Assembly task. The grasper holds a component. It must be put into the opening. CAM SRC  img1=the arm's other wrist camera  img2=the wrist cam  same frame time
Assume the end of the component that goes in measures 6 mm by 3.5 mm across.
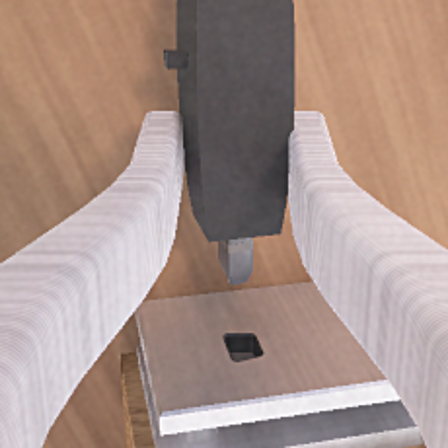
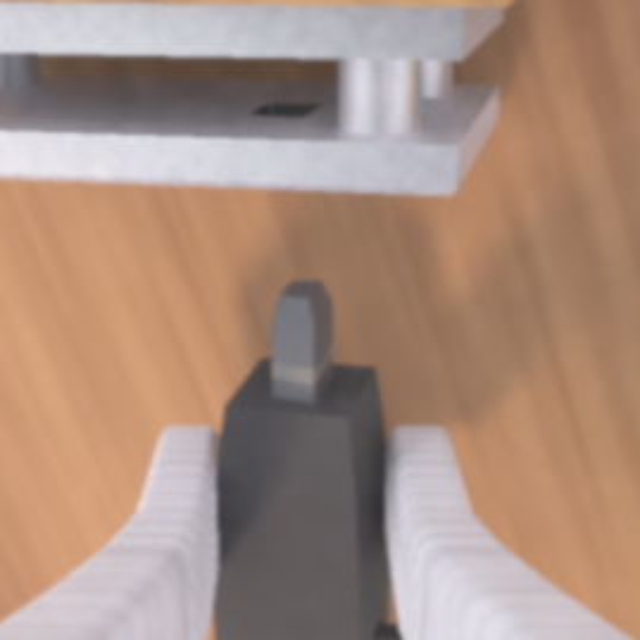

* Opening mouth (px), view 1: (243, 345)
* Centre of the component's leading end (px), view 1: (236, 277)
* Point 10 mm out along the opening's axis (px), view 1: (243, 279)
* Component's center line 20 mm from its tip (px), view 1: (234, 130)
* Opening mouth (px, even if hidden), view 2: (286, 154)
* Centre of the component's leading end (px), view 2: (301, 288)
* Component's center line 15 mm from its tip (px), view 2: (303, 475)
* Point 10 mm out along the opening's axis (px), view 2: (288, 297)
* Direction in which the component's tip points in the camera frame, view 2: [-0.01, -0.88, -0.47]
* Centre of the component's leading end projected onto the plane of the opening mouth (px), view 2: (300, 151)
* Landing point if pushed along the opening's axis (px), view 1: (236, 341)
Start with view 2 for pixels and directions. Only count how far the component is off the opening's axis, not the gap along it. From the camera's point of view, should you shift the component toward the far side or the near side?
The near side
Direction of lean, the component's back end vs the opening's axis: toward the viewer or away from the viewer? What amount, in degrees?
Away, 3°
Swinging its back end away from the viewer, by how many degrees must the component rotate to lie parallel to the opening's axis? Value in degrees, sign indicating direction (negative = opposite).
-3
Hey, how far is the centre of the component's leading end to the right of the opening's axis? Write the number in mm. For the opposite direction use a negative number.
0.9
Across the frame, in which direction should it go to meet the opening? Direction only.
left
